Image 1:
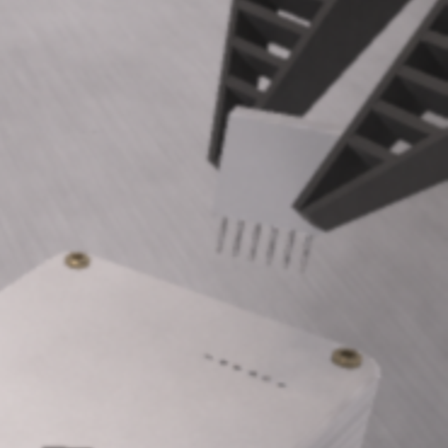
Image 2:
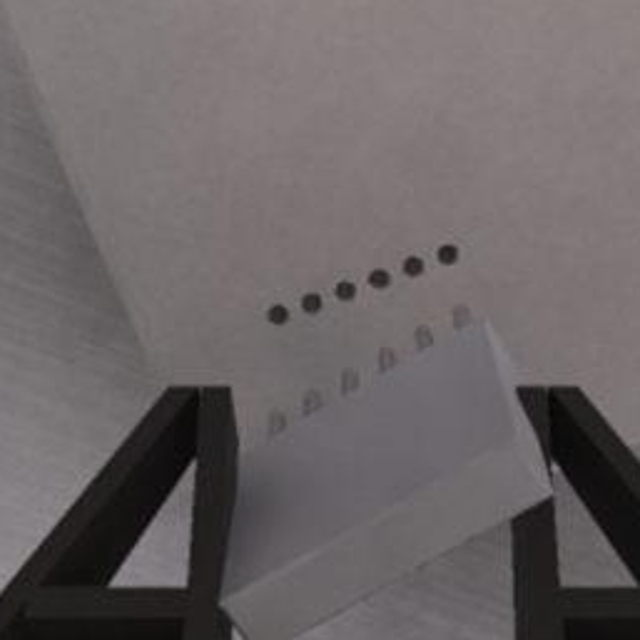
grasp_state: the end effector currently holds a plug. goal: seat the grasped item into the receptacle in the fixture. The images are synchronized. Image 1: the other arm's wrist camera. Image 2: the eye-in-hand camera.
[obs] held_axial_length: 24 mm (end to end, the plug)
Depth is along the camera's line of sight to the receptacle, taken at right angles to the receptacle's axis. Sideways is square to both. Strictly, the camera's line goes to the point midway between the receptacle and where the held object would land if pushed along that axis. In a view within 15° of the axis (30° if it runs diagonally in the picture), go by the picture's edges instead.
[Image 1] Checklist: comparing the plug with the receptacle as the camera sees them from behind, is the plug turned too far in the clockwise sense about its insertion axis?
No
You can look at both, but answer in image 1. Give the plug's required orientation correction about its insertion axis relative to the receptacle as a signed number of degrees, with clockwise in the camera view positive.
11°
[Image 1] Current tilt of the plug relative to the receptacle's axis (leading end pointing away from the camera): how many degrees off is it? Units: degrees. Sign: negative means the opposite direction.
-2
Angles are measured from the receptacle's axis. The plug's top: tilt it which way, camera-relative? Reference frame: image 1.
Toward the camera.
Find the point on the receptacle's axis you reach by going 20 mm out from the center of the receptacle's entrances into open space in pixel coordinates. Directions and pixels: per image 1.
(268, 264)
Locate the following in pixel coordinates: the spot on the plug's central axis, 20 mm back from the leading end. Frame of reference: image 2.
(381, 517)
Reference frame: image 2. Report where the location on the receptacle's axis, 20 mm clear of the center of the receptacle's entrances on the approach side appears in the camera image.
(363, 388)
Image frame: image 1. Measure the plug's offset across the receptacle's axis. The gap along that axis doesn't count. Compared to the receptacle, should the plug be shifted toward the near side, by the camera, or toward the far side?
Toward the far side, 1 mm.
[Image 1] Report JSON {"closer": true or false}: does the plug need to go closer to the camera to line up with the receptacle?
{"closer": false}
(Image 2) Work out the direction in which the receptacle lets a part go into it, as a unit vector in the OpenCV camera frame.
[-0.01, -0.31, 0.95]
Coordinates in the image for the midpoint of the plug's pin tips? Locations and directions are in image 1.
(259, 261)
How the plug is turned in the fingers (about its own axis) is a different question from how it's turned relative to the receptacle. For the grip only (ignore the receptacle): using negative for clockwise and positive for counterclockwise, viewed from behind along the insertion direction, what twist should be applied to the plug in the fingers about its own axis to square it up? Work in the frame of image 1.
-31°
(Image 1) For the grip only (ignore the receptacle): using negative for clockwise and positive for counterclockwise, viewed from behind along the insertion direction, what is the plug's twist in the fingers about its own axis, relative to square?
31°
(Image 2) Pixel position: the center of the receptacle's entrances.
(362, 286)
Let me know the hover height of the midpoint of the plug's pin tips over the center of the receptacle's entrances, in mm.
21 mm
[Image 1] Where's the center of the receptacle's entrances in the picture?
(245, 370)
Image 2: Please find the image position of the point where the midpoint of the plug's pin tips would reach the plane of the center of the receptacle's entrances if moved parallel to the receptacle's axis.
(365, 262)
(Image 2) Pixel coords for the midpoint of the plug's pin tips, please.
(367, 365)
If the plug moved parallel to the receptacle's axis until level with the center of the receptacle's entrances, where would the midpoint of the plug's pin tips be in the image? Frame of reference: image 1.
(236, 372)
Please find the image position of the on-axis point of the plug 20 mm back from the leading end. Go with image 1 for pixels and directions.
(284, 142)
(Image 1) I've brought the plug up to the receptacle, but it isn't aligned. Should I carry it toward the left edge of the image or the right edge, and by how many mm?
The right edge, 1 mm
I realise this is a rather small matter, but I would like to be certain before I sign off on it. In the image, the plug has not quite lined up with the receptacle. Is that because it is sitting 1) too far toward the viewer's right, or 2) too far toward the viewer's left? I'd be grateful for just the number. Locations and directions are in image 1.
2
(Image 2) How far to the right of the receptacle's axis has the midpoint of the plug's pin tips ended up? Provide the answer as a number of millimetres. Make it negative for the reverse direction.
0
